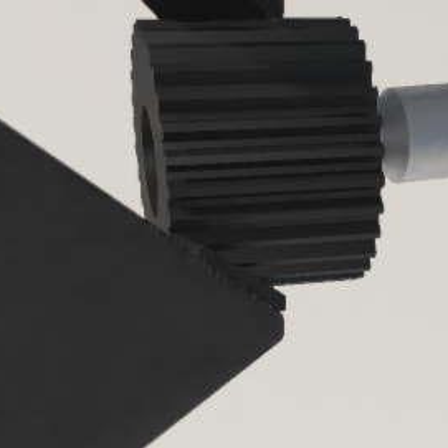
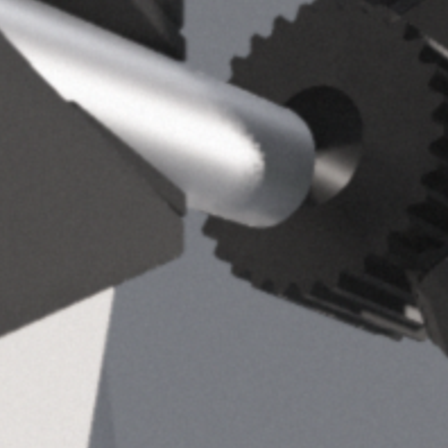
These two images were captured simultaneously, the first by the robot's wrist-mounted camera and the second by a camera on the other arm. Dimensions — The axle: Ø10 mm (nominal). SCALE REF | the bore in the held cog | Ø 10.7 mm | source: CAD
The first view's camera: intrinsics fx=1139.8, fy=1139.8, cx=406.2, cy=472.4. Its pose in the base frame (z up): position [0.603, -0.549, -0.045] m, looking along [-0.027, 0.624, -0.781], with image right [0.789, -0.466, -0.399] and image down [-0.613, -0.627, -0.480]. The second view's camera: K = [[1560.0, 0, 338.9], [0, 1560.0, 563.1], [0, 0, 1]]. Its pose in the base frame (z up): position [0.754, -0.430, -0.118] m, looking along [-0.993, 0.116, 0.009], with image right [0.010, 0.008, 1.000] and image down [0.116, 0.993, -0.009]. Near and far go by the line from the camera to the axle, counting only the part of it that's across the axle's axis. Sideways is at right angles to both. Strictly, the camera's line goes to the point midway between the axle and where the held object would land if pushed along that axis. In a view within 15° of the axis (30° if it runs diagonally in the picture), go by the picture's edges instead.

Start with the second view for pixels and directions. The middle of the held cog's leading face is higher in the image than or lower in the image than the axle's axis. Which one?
Higher
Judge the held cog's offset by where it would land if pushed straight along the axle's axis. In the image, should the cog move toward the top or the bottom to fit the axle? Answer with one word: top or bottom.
bottom
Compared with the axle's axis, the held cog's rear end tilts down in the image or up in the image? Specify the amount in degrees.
Down, 4°
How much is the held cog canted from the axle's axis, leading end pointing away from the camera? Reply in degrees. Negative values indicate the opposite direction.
2
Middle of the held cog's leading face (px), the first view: (347, 152)
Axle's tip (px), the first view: (374, 137)
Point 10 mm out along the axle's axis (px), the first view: (285, 145)
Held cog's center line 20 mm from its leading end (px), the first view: (153, 161)
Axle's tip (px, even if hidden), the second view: (279, 172)
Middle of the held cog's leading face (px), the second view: (311, 146)
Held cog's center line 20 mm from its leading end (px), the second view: (424, 208)
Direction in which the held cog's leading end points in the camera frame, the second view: [-0.54, -0.08, -0.84]
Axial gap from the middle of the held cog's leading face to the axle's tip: 4.2 mm
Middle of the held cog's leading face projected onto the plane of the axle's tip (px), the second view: (283, 135)
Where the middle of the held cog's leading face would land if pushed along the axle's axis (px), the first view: (384, 148)
